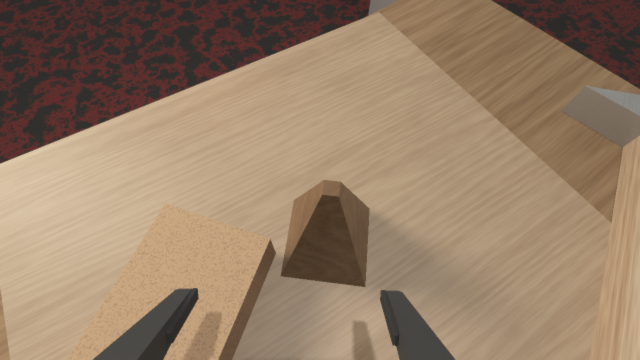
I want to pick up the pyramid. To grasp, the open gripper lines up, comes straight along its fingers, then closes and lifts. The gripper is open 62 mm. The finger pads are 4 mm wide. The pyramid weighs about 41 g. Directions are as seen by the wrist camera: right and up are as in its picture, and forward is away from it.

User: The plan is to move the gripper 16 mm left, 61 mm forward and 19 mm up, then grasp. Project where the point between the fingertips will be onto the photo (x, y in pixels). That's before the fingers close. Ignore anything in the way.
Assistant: (269, 216)

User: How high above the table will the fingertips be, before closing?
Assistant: 35 mm

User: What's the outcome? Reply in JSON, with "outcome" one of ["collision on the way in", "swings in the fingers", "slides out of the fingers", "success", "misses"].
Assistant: {"outcome": "collision on the way in"}

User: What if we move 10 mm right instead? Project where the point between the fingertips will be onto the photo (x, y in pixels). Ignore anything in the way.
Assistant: (318, 293)

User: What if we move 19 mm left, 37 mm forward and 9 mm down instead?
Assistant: (255, 285)
